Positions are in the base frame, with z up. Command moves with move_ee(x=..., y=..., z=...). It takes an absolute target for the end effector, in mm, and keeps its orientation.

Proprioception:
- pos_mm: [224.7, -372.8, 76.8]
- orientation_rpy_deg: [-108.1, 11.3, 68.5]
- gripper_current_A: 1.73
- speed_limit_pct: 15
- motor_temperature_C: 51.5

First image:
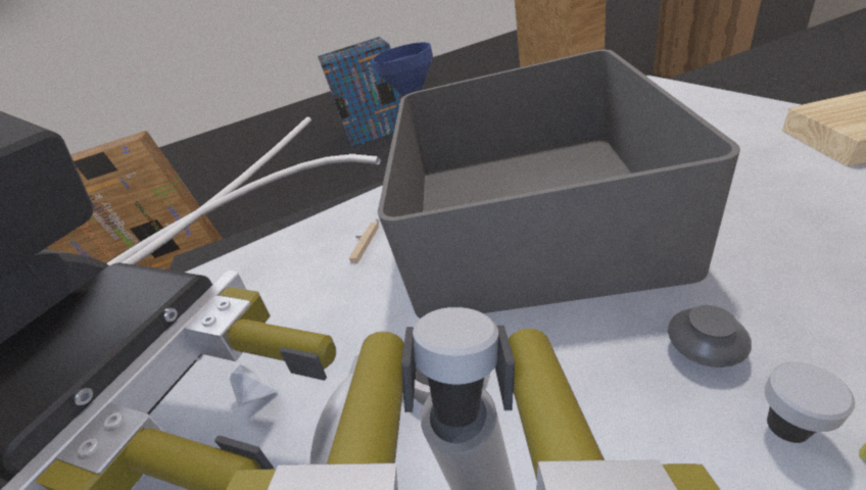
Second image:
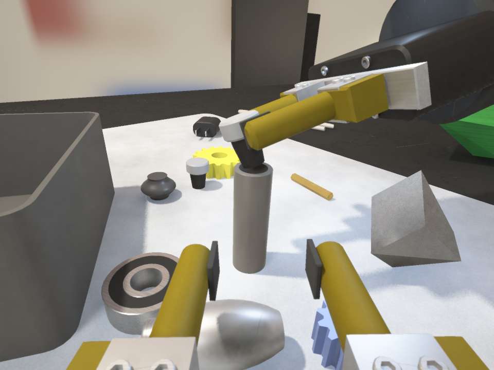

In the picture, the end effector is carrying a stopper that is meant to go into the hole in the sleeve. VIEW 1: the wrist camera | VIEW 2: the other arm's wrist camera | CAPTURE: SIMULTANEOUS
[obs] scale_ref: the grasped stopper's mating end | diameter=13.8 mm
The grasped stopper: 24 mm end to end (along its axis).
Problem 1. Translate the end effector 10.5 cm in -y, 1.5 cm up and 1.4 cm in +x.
move_ee(x=238.7, y=-477.8, z=91.8)
